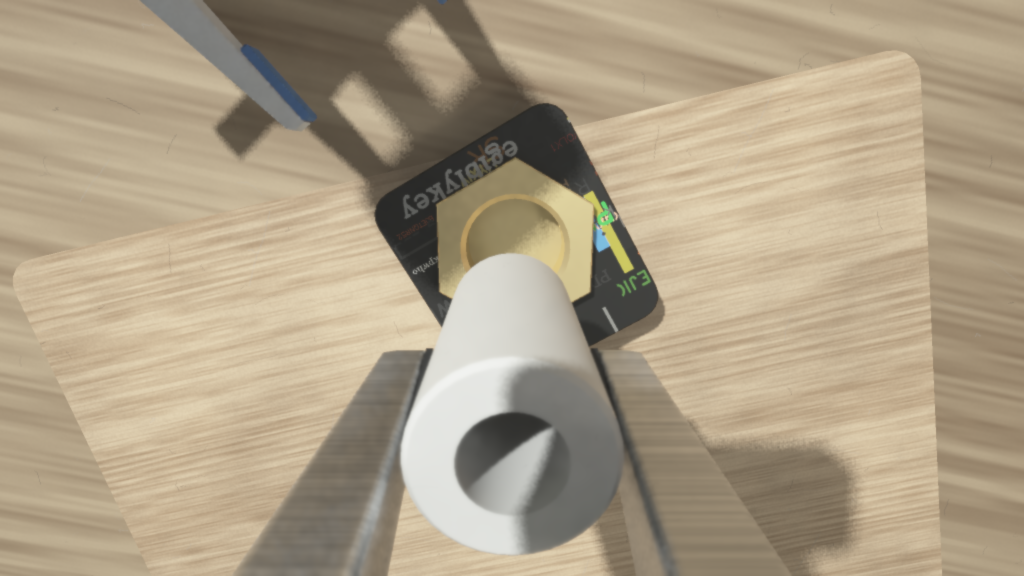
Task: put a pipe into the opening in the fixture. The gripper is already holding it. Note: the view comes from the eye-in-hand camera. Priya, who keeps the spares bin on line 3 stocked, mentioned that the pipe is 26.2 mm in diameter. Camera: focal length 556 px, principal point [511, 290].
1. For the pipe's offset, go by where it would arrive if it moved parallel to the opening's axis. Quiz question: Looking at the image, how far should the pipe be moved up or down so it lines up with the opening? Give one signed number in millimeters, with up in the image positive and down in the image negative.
+6 mm
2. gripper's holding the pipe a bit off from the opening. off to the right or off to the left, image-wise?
to the left
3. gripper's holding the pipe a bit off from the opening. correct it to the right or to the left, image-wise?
to the right
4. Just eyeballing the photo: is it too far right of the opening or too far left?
It's too far left.
